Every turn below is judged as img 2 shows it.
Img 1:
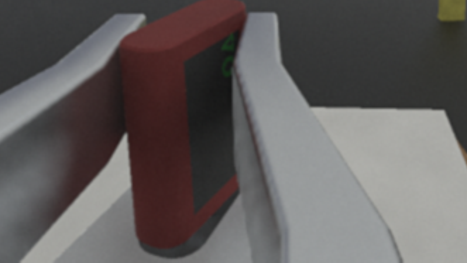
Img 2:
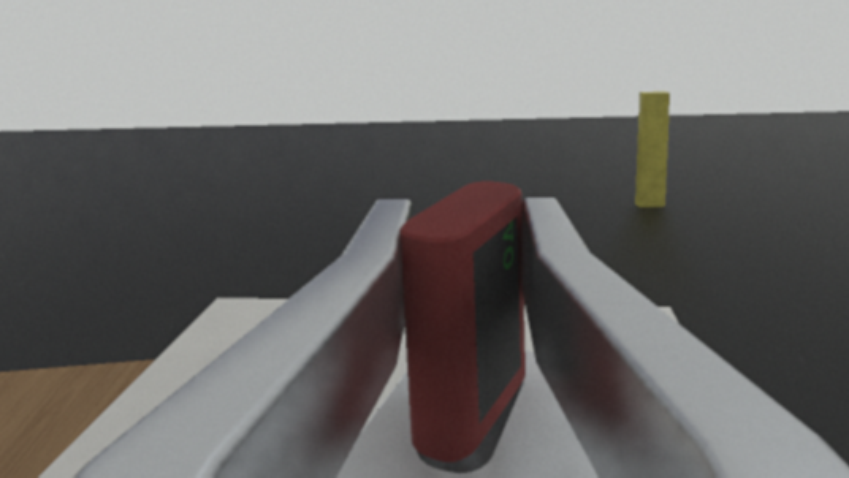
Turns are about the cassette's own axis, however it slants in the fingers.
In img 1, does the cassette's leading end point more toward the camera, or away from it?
away

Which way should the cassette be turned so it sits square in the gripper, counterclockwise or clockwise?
counterclockwise
